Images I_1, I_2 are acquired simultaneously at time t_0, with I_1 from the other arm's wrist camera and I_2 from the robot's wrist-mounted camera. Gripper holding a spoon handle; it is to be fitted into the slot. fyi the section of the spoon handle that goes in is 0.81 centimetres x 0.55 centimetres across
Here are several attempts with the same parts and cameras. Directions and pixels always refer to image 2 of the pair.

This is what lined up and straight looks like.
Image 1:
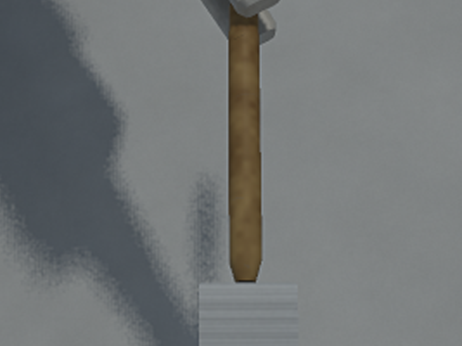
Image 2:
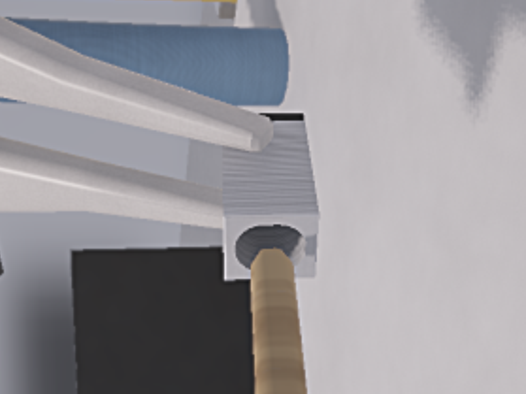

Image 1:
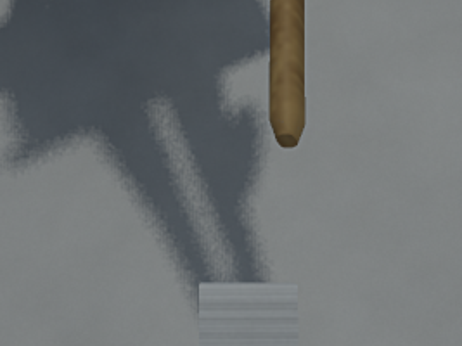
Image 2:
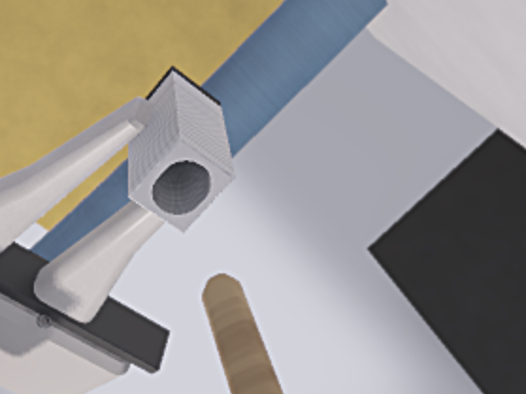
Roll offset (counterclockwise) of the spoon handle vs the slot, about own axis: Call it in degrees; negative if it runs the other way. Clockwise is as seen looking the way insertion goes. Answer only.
-25.3
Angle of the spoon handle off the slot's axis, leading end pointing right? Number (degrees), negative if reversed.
-6.1
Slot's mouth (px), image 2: (181, 188)
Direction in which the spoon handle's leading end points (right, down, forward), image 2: [-0.19, -0.55, 0.81]

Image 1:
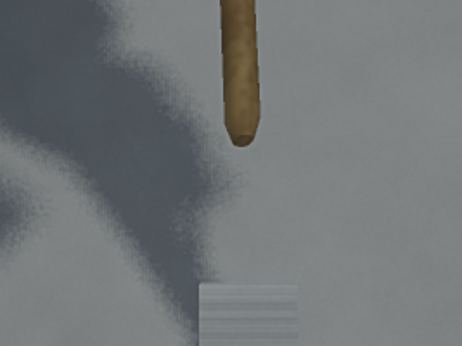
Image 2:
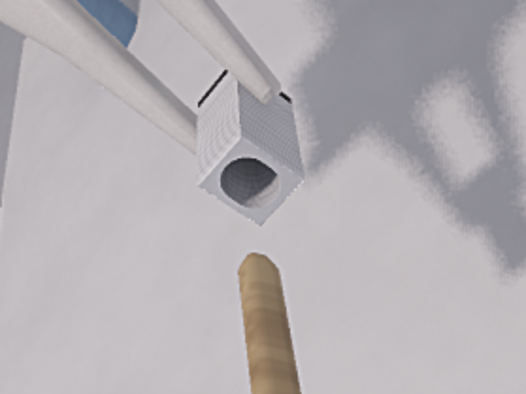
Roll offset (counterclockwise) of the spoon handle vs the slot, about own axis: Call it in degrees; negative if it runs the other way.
18.3
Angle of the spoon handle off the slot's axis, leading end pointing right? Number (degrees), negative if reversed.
-2.3
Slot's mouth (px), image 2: (250, 183)
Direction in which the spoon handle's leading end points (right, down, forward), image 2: [-0.05, -0.64, 0.77]
